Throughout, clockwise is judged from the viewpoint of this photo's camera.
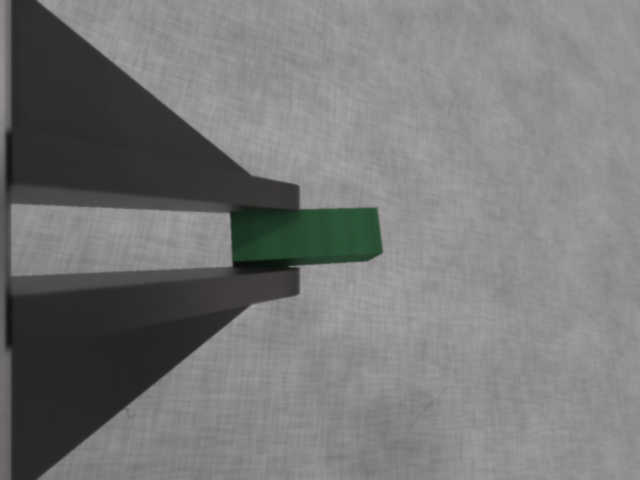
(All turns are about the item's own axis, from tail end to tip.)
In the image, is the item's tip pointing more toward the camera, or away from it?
away
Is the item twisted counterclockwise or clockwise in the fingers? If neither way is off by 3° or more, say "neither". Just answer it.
counterclockwise
